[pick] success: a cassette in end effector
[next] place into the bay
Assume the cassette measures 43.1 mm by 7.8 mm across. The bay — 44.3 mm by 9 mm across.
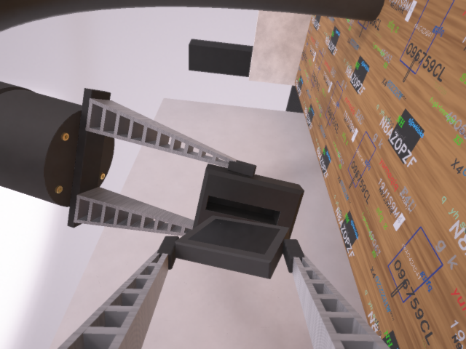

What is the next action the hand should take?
Tilt the cassette's back end 20° right and 6° to the far side, pivoting on its leading end. Roll it 12° clockwise, as seen from its back end. Shift the cassette 0.25 cm left and 0.26 cm to the near side. Then guide it straight in.
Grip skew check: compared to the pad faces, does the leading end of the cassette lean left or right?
Right
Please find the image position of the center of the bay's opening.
[243, 210]
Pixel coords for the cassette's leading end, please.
[249, 227]
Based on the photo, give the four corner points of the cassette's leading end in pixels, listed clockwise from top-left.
[214, 216], [288, 228], [287, 239], [214, 227]
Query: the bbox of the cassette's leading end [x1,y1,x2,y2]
[214, 216, 288, 239]
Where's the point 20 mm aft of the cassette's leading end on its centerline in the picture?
[236, 241]
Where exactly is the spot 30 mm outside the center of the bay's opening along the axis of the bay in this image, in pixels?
[244, 231]
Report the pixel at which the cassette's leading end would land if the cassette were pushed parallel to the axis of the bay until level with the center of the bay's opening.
[247, 214]
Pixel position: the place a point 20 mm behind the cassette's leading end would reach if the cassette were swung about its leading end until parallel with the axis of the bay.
[251, 244]
